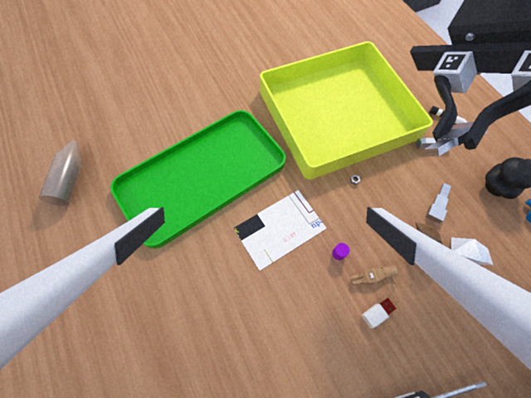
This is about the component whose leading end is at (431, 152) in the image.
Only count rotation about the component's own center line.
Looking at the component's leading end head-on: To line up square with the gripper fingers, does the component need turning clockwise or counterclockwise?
Clockwise
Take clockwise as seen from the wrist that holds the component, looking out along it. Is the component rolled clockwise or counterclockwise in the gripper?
Clockwise
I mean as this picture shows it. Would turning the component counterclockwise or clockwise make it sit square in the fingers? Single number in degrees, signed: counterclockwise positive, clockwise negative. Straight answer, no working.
-17
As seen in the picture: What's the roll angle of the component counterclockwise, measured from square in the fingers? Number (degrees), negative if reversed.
17
